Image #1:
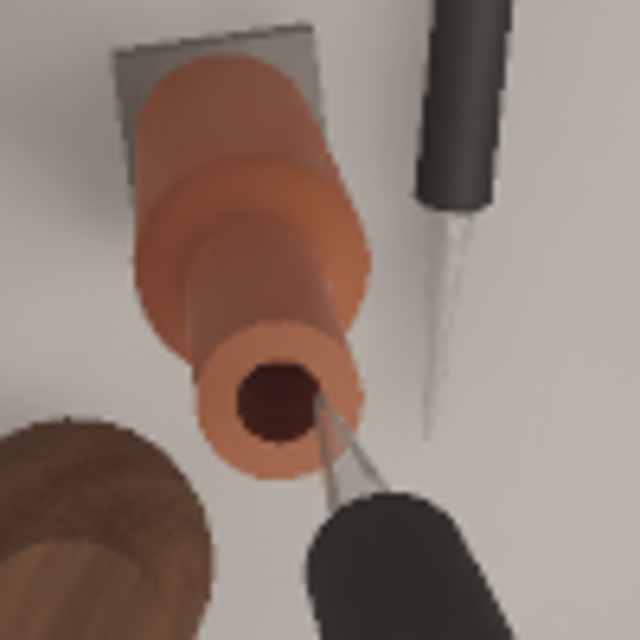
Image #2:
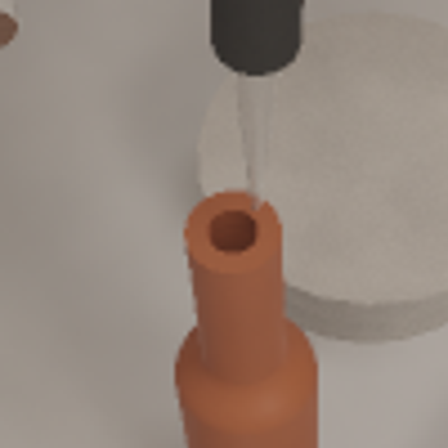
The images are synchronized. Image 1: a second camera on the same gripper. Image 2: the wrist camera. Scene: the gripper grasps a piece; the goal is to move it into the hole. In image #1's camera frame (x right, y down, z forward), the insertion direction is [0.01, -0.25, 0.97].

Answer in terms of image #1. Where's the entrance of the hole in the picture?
(279, 402)
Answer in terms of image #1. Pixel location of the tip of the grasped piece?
(320, 402)
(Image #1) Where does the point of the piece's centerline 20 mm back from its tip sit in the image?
(355, 490)
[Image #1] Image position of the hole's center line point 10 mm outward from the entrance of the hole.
(288, 443)
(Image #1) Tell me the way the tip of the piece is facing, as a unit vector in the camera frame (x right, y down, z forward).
[-0.03, -0.24, 0.97]
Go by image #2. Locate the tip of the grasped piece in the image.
(255, 207)
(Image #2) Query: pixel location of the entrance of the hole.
(233, 231)
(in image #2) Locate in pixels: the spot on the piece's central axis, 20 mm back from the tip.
(256, 116)
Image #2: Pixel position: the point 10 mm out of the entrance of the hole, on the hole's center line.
(229, 190)
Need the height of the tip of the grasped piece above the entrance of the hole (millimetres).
6
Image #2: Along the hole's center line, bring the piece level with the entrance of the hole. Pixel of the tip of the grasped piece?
(257, 230)
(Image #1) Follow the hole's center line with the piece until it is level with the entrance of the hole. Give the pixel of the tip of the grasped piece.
(314, 379)
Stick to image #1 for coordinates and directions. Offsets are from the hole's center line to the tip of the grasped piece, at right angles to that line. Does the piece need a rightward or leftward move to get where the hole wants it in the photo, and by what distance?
Leftward, 3 mm
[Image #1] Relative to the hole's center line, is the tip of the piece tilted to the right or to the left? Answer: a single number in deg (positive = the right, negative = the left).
-2
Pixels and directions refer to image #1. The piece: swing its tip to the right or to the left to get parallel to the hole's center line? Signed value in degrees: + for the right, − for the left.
2
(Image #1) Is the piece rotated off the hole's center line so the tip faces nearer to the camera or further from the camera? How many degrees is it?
0 degrees
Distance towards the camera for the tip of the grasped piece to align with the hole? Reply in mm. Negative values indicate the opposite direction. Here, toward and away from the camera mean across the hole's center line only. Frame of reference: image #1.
-1
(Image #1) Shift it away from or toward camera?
Away
